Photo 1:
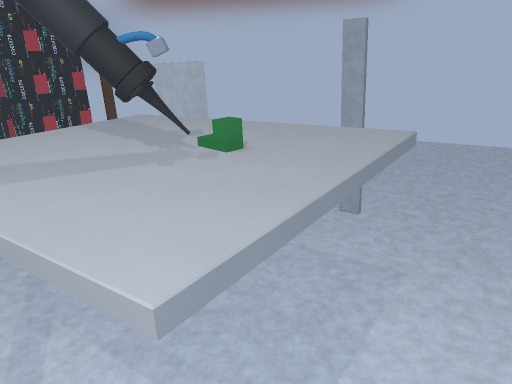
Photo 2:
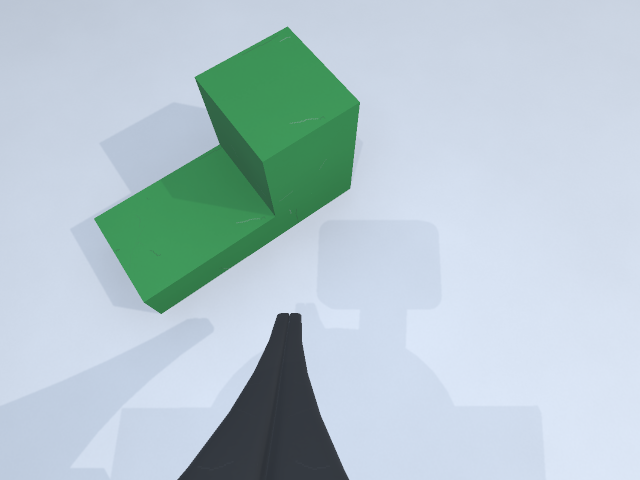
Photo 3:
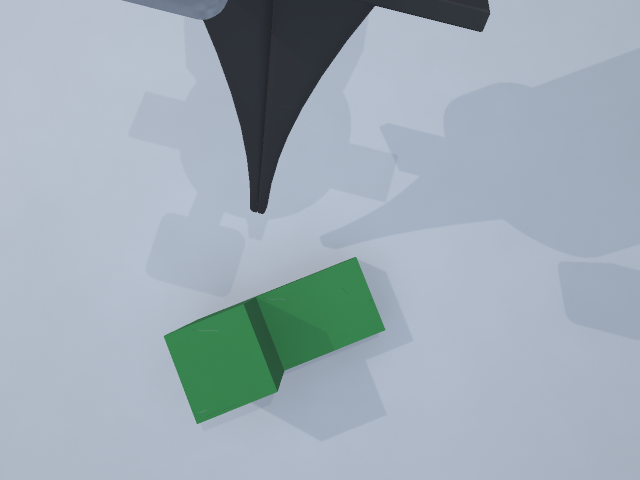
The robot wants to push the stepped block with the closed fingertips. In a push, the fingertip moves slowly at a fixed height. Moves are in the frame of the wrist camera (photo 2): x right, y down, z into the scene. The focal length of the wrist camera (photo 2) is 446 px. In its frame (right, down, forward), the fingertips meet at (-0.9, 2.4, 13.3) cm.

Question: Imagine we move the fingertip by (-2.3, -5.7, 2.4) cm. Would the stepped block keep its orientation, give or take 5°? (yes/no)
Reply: yes
